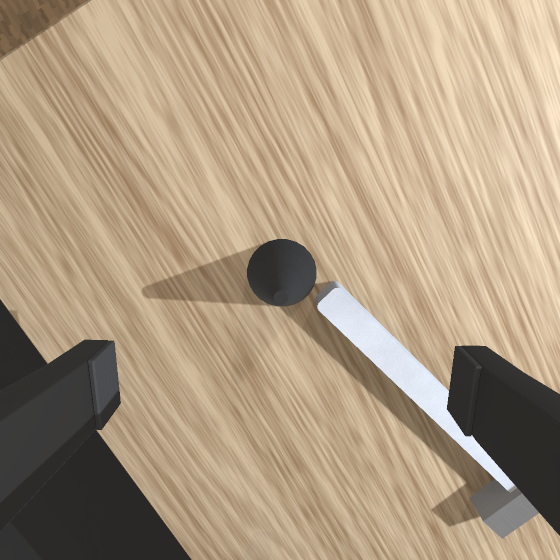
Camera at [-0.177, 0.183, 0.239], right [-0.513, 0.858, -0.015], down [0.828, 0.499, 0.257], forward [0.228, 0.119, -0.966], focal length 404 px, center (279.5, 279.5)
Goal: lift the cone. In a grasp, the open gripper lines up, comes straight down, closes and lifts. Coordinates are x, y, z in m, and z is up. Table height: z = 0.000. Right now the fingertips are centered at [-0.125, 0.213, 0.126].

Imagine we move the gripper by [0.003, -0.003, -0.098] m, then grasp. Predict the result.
It's held firmly, and lifts cleanly.

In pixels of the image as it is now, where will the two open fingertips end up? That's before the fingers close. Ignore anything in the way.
[183, 287] and [371, 290]

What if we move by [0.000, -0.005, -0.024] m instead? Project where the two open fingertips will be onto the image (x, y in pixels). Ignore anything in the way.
[131, 334] and [413, 338]

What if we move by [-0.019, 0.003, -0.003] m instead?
[155, 323] and [491, 328]
